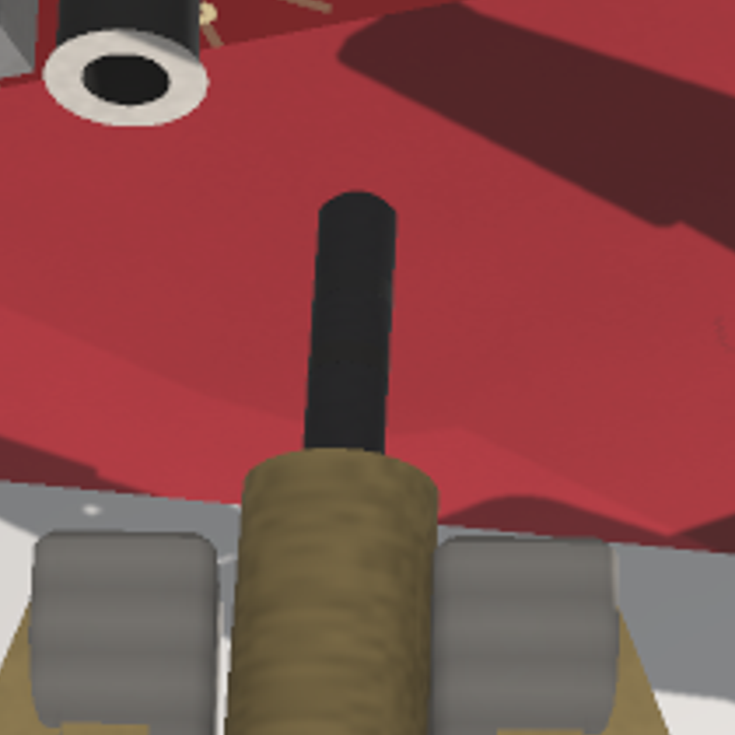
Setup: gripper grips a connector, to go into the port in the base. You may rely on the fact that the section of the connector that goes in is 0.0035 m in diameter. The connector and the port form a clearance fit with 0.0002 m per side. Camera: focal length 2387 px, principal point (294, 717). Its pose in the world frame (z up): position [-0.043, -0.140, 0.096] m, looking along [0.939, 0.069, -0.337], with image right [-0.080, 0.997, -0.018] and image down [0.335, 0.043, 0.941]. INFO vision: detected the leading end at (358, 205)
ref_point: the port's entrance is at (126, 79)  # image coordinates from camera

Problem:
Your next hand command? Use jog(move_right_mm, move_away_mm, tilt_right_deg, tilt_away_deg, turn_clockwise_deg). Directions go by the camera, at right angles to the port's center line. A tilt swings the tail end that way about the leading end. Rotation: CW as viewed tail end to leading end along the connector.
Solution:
jog(-10.5, -1.4, 3, 0, 0)
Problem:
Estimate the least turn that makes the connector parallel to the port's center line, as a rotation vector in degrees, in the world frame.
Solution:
[-3, 0, 0]
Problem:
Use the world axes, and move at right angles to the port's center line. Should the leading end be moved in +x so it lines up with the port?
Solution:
No
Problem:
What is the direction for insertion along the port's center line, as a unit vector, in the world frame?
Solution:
[0.00, 0.00, -1.00]
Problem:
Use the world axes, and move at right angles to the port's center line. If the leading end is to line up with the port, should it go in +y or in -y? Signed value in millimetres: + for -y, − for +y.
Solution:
10.5
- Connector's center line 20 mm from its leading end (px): (332, 623)
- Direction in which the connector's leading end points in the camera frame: [0.06, -0.94, 0.34]
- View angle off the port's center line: 55°
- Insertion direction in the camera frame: [0.02, -0.94, 0.34]
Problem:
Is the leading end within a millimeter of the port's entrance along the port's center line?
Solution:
No
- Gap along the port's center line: 5.2 mm
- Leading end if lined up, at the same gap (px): (121, 180)
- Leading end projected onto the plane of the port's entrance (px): (359, 106)
